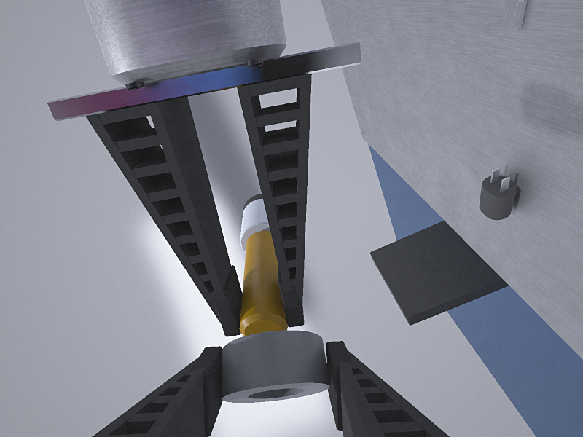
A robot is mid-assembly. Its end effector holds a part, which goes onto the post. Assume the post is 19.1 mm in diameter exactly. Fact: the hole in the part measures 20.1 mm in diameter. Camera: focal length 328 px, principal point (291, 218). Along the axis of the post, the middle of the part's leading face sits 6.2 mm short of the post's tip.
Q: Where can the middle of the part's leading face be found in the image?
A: (273, 345)

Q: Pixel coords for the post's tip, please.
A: (263, 332)

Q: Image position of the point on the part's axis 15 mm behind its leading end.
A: (276, 389)

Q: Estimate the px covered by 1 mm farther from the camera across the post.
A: 1.5

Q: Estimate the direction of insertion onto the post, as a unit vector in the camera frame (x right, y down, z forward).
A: [-0.06, -0.59, 0.81]

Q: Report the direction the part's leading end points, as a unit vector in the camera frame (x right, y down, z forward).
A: [-0.11, -0.81, 0.57]

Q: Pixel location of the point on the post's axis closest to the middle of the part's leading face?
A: (263, 346)

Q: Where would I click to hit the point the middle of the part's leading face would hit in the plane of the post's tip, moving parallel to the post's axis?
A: (273, 331)

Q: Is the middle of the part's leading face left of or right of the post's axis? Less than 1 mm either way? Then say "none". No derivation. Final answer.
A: right

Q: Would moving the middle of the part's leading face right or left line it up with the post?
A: left

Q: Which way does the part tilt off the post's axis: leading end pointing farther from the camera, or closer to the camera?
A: closer

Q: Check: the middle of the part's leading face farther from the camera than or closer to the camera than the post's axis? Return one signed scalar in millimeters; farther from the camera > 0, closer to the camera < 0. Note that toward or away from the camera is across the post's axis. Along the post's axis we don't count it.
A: -0.4

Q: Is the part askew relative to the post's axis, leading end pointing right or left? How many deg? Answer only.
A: left, 3.8°

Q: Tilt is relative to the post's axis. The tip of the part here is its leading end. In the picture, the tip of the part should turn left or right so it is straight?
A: right
